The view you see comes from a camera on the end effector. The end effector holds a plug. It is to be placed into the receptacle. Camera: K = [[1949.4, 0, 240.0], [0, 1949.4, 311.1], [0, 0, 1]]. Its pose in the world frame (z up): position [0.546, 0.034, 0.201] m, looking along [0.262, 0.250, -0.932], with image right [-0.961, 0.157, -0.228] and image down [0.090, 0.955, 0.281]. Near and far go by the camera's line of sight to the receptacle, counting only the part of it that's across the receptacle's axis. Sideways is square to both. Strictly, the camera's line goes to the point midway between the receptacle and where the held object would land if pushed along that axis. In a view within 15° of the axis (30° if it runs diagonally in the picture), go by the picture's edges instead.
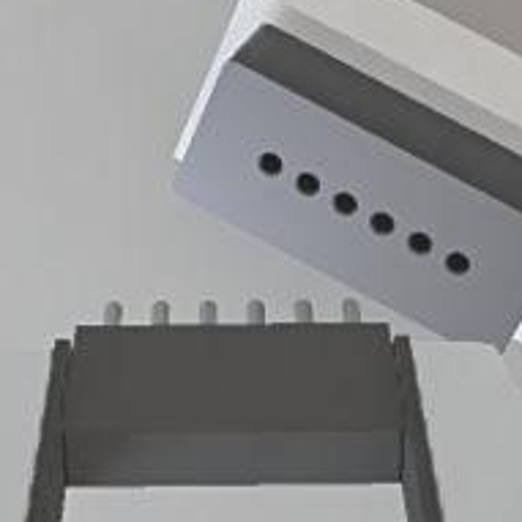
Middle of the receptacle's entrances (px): [363, 214]
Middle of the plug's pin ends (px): [231, 308]
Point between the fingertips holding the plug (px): [232, 376]
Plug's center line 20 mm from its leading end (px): [233, 448]
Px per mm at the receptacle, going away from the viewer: 10.5
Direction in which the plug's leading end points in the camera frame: [-0.01, -0.46, 0.89]
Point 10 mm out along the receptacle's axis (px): [329, 268]
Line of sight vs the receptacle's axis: 30°
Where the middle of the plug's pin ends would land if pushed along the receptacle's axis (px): [313, 189]
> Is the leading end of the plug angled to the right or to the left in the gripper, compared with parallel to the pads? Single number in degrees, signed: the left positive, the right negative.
0
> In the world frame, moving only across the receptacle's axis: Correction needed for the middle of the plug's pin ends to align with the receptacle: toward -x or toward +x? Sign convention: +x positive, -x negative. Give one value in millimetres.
-3.9
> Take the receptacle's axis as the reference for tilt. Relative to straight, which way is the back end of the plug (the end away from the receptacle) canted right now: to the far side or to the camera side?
Camera side
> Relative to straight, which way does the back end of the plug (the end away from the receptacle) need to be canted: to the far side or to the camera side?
Far side
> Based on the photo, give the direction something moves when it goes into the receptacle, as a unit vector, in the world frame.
[-0.13, -0.19, -0.97]
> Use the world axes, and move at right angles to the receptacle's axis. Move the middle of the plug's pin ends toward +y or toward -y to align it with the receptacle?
+y
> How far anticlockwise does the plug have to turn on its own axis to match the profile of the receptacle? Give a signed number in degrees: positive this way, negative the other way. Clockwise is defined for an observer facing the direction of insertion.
-23
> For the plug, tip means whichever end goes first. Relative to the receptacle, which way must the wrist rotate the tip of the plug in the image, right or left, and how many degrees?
Right, 16 degrees
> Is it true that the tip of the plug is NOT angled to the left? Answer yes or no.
no
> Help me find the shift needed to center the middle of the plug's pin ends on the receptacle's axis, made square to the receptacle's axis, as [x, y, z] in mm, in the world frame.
[-3.9, 2.5, 0.0]
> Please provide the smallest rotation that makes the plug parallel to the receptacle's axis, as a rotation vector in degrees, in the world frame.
[2, 19, -4]
